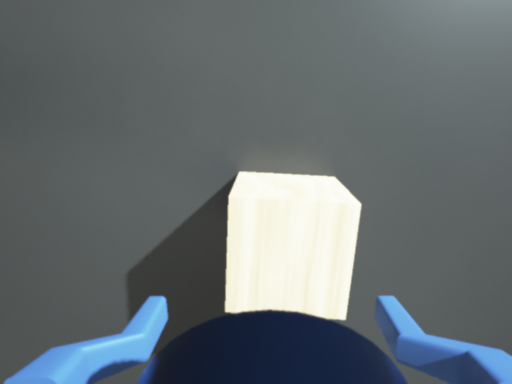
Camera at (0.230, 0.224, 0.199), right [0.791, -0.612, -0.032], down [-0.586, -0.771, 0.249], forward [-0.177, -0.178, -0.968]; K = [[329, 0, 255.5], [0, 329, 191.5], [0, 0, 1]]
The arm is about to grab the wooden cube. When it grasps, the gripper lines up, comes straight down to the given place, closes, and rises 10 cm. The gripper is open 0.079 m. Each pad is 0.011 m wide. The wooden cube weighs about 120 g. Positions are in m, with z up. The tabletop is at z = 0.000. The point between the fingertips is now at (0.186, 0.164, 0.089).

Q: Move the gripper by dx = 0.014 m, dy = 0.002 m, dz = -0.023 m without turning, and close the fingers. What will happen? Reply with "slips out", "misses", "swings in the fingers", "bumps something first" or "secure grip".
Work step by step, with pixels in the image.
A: Open fingertips: (202, 260) and (383, 258)
Their height above the table: 0.066 m
Way in: clear.
Between the pads: nothing. They close 0.008 m short of it.
Answer: misses

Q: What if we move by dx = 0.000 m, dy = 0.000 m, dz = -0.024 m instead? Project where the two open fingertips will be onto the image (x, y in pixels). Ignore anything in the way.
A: (182, 277) and (357, 276)

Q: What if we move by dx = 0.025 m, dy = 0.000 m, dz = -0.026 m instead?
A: (224, 245) and (403, 244)

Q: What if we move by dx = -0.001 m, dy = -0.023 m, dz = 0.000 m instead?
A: (202, 351) and (404, 352)

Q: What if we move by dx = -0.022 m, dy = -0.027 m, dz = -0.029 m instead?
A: (187, 336) and (348, 336)
